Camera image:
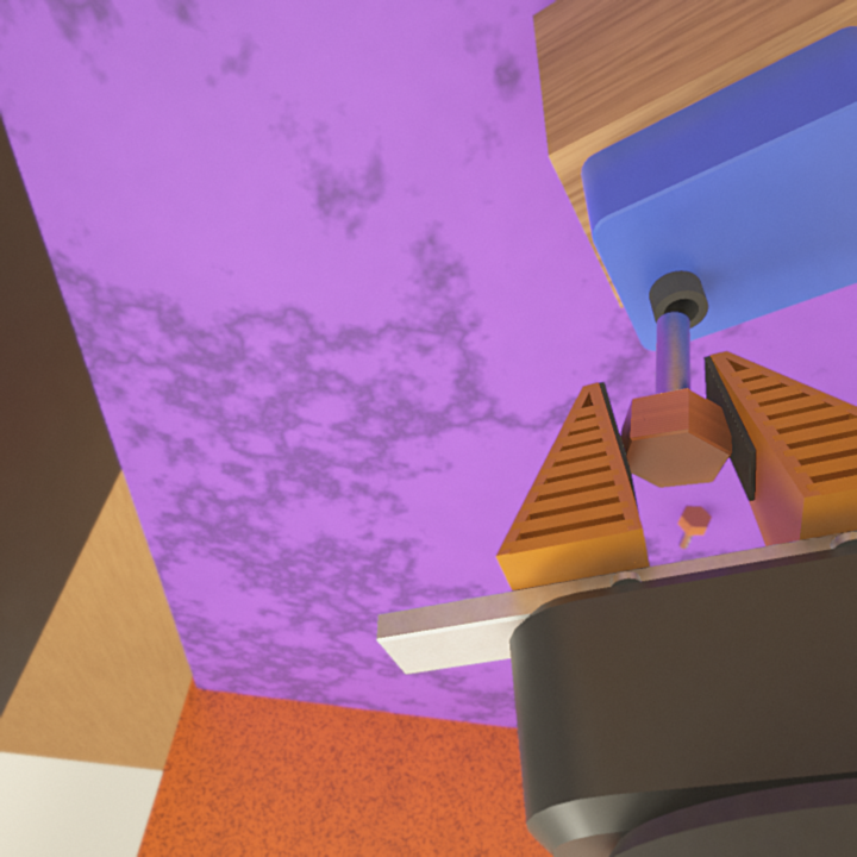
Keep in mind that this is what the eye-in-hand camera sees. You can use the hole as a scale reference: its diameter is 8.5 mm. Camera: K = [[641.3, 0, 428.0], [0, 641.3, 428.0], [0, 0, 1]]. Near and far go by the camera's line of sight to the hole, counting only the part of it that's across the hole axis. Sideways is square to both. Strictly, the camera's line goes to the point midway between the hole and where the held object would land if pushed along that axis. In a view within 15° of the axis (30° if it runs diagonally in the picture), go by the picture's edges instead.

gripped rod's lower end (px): (673, 323)
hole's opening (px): (681, 312)
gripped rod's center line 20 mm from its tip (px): (673, 385)
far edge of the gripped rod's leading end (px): (676, 334)
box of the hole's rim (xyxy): [663, 298, 698, 325]
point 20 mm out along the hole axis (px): (697, 365)
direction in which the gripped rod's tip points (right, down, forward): [0.21, -0.80, 0.55]
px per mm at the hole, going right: 4.3
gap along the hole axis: 5 mm
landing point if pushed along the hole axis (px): (669, 311)
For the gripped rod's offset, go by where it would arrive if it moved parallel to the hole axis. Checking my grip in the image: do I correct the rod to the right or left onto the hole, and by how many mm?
Right, 3 mm
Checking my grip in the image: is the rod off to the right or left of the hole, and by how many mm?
Left, 3 mm
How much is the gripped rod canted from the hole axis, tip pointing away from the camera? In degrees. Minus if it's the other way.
-2.2
